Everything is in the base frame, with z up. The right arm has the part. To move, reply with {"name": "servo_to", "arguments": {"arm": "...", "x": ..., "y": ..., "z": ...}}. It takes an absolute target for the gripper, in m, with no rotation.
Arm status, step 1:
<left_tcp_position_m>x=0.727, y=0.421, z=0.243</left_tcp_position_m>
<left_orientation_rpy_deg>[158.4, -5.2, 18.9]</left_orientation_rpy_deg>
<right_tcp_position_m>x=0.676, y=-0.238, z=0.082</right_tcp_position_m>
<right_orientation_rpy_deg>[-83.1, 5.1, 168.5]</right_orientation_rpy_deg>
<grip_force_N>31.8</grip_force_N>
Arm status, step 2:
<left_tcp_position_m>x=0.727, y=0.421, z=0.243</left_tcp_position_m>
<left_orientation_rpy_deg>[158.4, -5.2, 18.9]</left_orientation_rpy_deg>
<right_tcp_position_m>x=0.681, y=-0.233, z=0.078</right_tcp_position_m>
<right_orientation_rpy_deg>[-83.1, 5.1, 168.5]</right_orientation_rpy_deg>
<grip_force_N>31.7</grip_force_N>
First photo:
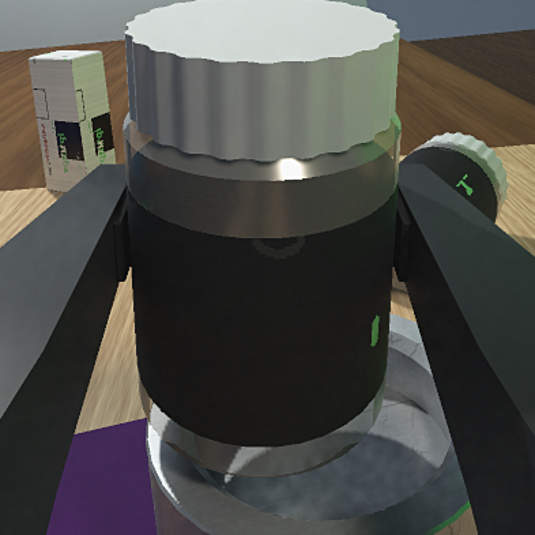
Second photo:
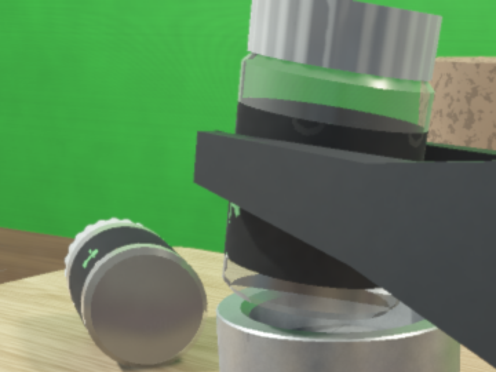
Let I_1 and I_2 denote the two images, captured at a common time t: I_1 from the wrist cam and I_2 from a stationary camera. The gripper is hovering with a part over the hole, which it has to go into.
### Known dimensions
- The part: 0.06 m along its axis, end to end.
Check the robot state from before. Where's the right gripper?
x=0.681, y=-0.233, z=0.078
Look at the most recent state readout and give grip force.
31.7 N
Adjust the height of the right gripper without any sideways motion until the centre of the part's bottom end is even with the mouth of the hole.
{"name": "servo_to", "arguments": {"arm": "right", "x": 0.681, "y": -0.233, "z": 0.074}}
